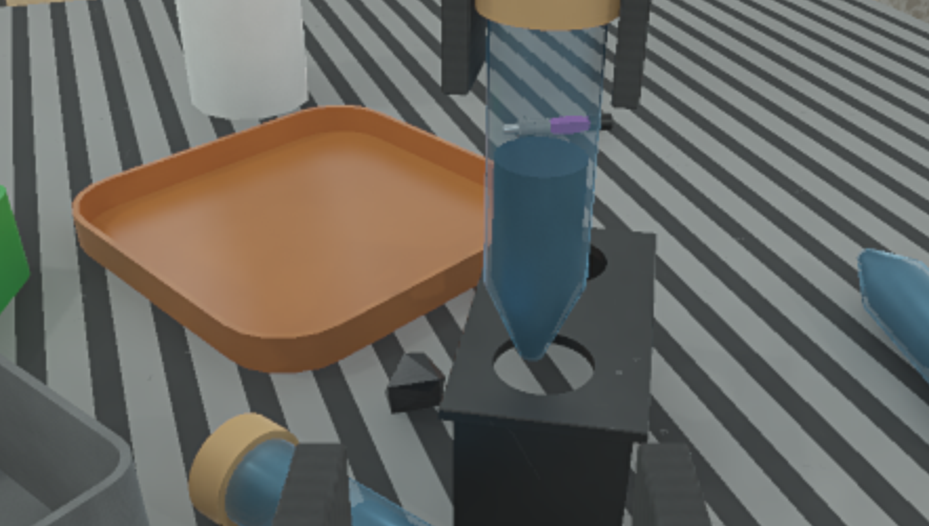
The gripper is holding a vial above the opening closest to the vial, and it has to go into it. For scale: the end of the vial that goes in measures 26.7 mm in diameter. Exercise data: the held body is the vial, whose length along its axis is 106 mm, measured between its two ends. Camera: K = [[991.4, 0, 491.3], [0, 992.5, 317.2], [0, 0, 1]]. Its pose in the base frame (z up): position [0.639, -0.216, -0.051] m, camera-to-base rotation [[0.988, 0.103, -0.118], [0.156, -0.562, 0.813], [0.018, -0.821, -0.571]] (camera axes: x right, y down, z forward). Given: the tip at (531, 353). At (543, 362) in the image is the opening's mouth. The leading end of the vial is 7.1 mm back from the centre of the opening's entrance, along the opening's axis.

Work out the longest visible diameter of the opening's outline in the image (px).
102
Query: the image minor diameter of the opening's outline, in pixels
62
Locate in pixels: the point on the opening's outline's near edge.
(542, 394)
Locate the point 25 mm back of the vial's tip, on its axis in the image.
(535, 275)
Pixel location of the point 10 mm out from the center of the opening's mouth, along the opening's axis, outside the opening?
(545, 333)
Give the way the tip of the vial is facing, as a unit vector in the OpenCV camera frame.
[-0.02, 0.83, 0.56]
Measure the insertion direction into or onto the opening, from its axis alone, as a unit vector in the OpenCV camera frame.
[-0.02, 0.82, 0.57]
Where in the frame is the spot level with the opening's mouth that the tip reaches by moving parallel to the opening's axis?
(530, 374)
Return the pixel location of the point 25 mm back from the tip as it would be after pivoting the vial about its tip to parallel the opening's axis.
(535, 276)
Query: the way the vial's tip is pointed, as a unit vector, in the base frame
[0.00, -0.01, -1.00]
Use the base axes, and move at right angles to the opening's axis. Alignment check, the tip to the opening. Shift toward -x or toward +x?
+x
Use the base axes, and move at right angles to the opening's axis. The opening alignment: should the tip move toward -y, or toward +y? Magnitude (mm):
6 mm +y
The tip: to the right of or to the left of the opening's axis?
left
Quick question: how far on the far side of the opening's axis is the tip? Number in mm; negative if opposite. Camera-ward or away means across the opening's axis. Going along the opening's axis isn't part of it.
-6
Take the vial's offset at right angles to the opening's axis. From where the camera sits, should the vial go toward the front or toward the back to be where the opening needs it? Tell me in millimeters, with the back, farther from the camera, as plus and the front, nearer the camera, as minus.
+6 mm
